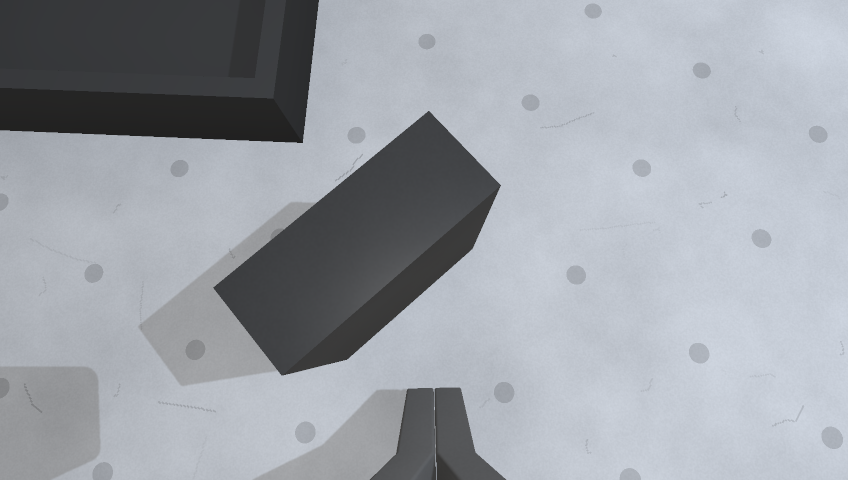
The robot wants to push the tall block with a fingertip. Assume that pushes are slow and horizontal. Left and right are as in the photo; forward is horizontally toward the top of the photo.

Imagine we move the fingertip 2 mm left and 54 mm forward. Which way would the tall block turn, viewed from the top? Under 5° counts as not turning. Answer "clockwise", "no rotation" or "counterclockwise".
counterclockwise

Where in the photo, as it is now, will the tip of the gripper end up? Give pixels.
[429, 261]

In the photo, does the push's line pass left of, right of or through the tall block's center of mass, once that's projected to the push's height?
Right of it

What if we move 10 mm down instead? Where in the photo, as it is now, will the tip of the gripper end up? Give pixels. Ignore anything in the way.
[434, 410]

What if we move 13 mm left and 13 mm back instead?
[397, 454]
